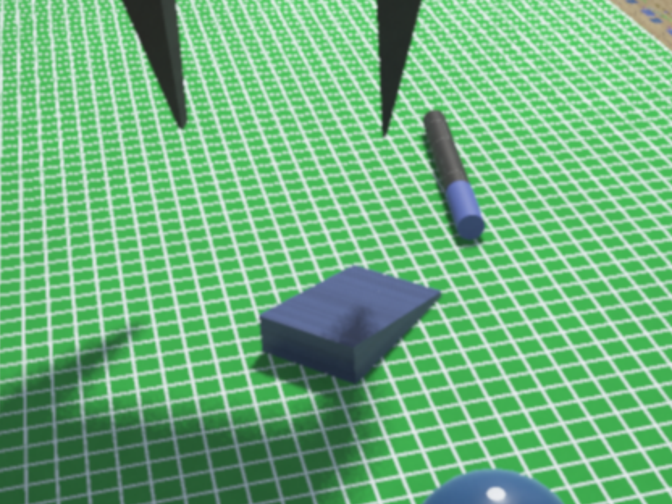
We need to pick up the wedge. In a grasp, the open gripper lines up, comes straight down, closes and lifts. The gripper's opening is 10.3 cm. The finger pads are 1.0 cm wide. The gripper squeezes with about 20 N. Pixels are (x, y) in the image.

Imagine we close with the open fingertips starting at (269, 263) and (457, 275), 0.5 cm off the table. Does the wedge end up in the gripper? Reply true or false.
false
